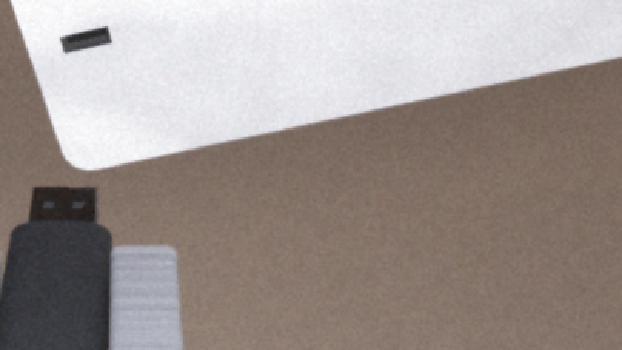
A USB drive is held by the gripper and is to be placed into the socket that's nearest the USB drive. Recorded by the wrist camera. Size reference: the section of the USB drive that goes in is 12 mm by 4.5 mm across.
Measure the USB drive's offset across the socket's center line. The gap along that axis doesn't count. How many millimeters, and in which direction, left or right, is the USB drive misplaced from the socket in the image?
1.5 mm, left
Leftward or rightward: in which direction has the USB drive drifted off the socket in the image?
Leftward
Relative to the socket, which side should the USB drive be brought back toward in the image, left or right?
Right
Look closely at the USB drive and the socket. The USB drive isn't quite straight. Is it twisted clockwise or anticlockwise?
clockwise
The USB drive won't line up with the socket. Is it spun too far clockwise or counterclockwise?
It's spun 14.5° too far clockwise.
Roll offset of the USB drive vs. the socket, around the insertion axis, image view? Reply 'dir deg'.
cw 14.5
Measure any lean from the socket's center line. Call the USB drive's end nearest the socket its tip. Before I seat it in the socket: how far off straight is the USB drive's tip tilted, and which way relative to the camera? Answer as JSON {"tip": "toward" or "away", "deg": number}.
{"tip": "toward", "deg": 1.5}
